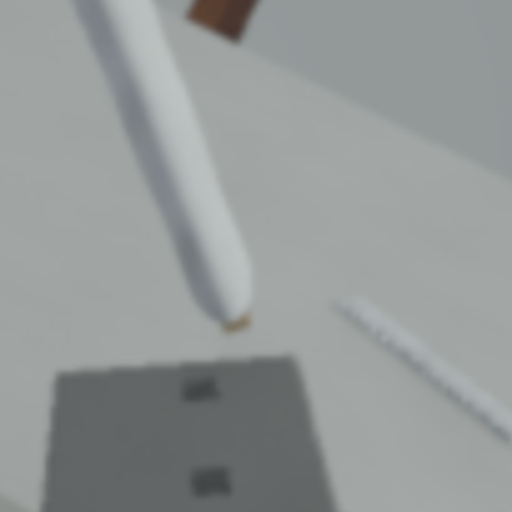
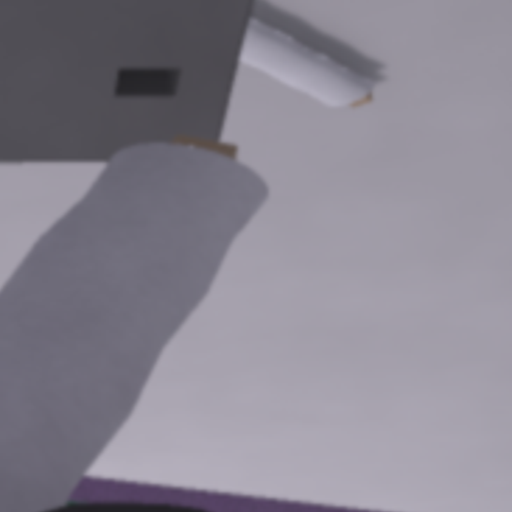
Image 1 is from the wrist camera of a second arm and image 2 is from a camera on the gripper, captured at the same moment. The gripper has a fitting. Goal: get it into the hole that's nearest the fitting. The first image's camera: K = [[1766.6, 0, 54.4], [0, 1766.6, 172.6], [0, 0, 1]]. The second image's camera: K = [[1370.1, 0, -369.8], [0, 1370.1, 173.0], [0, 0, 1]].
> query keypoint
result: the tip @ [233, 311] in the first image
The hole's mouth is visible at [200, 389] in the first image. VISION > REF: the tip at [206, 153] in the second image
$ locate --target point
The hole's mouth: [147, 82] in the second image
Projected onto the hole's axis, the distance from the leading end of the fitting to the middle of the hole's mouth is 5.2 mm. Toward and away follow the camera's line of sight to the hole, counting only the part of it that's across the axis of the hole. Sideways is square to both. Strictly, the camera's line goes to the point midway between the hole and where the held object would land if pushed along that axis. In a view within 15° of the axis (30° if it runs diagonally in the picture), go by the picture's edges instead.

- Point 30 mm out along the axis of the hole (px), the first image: [173, 33]
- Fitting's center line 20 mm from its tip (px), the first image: [170, 149]
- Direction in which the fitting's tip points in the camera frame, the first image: [0.31, 0.67, 0.67]
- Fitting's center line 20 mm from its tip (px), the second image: [127, 255]
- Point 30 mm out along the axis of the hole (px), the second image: [240, 350]
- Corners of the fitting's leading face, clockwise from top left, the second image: [178, 133], [238, 144], [234, 173], [174, 161]
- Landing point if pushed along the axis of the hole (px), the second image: [191, 114]
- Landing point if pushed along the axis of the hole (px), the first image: [237, 368]
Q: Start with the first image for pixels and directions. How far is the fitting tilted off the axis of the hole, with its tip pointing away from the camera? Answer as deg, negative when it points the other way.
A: 30.2
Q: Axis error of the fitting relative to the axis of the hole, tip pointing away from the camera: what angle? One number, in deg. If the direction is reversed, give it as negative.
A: 30.2
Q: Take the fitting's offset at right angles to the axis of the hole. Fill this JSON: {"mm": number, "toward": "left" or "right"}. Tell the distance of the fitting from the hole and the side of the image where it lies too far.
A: {"mm": 3, "toward": "right"}
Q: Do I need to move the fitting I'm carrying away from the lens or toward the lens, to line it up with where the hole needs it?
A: I need to move it toward the lens.
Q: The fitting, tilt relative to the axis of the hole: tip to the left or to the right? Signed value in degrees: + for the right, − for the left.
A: 11.7
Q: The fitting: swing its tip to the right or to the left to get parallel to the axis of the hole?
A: Left
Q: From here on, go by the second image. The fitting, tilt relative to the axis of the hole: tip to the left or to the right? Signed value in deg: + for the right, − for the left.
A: 21.0
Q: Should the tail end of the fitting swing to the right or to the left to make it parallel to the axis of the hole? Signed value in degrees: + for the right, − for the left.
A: 21.0
